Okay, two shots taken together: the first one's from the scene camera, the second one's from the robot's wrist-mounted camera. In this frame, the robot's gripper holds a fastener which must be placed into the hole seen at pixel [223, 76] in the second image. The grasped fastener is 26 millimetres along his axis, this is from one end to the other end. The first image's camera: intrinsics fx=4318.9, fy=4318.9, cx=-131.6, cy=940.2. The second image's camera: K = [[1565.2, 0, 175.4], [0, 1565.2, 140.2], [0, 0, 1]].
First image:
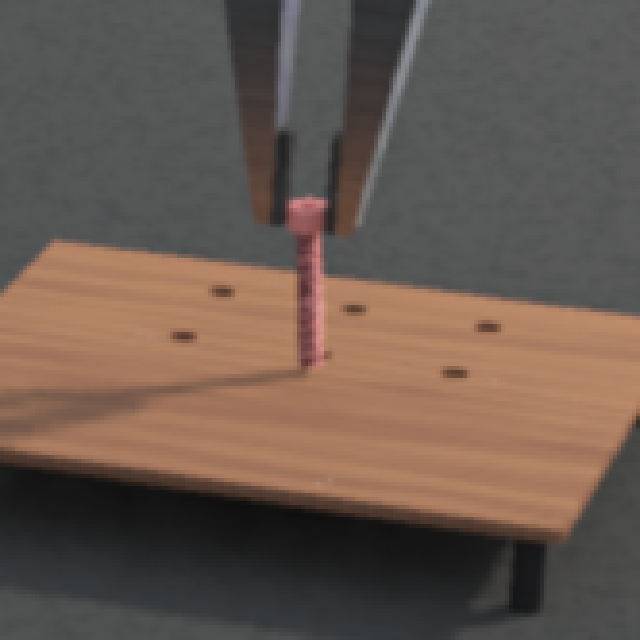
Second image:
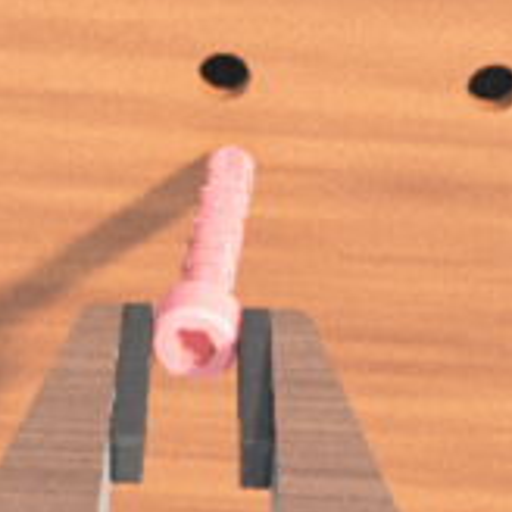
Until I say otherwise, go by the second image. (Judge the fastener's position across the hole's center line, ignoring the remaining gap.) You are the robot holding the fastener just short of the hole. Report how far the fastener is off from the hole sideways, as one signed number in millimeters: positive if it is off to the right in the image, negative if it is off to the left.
+1.1 mm
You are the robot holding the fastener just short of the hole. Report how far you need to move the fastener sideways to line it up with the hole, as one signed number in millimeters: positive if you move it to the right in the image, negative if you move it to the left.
-1.1 mm
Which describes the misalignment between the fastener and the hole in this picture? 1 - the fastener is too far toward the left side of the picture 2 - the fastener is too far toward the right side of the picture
2
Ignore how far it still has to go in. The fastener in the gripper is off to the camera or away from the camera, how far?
Away from the camera, 7.8 mm.
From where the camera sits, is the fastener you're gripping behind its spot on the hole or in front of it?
Behind
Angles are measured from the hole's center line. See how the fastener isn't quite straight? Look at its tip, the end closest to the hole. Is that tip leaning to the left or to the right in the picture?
Right
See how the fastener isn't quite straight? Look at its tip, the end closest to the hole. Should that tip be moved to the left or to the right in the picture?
Left
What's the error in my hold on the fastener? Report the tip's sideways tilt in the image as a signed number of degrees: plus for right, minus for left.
4.4°
